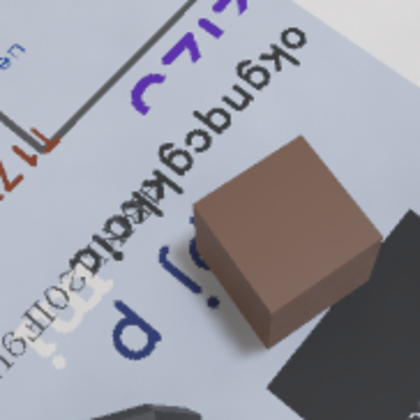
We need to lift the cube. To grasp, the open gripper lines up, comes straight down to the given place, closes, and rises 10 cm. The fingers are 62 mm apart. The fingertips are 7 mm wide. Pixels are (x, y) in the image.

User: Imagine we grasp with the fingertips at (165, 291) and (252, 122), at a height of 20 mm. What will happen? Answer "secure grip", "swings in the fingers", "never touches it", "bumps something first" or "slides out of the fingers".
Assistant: slides out of the fingers
